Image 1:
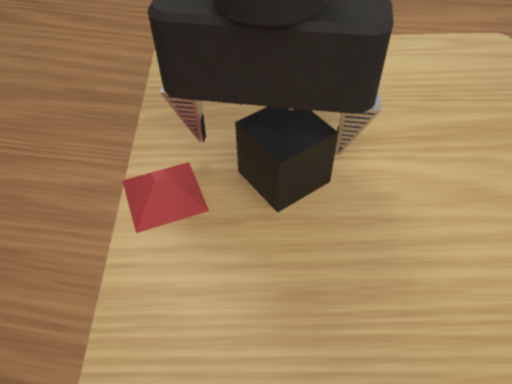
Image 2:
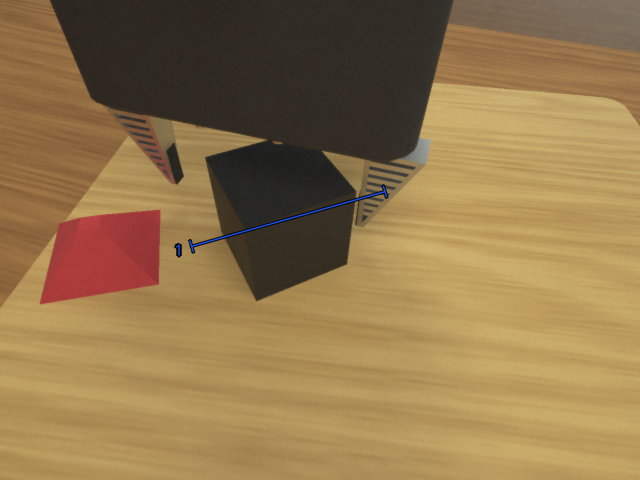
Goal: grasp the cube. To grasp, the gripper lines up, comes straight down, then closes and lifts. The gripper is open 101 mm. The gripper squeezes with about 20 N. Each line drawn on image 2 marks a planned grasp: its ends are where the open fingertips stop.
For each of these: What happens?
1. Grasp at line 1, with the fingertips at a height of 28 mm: It's held firmly, and lifts cleanly.
